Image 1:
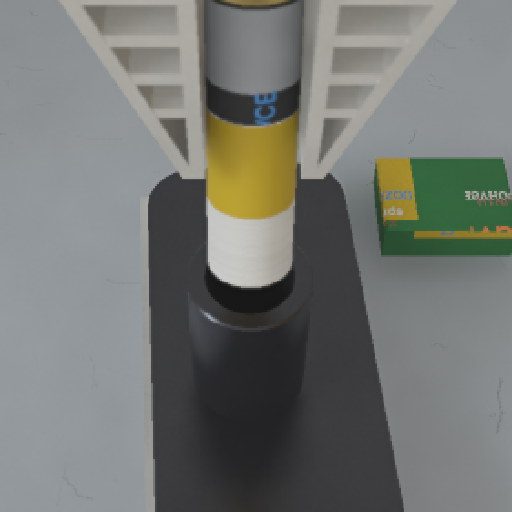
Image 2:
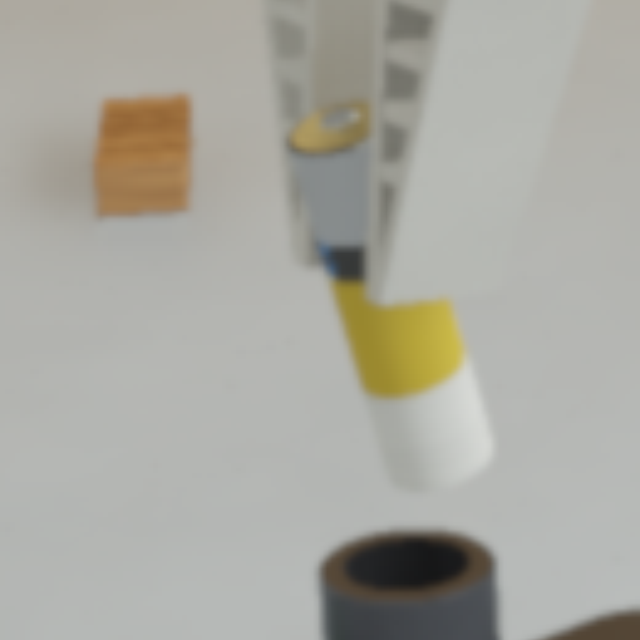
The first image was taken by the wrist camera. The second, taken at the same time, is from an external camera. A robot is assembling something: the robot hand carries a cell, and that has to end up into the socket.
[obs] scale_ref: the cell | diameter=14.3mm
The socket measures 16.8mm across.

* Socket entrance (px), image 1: [249, 276]
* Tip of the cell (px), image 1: [249, 261]
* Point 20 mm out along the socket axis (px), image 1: [251, 206]
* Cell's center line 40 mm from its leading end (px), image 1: [253, 50]
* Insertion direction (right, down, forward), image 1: [0.00, 0.63, 0.78]
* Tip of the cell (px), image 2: [440, 463]
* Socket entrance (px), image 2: [406, 564]
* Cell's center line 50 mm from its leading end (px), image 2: [340, 125]
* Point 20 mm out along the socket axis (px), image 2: [398, 419]
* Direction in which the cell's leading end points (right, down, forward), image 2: [0.25, 0.91, 0.32]
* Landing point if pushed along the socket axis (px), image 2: [445, 551]
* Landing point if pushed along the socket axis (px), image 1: [249, 302]

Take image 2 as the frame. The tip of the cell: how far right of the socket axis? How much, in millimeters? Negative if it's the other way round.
5

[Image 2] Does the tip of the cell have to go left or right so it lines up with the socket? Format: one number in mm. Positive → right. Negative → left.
-5

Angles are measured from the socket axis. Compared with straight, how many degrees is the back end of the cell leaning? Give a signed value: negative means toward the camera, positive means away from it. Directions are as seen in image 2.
-7°

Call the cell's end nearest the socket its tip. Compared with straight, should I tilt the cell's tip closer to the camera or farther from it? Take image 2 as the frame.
Closer to the camera.

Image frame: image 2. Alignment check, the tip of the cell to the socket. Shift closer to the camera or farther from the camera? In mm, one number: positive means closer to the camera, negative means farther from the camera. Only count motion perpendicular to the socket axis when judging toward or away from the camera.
3

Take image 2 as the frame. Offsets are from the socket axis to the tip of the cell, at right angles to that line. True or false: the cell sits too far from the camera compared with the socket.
True

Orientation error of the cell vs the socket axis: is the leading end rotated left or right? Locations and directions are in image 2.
Right

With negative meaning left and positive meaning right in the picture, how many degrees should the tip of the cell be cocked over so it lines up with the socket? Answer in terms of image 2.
-12°

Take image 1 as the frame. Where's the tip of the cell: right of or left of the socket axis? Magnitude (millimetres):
0 mm
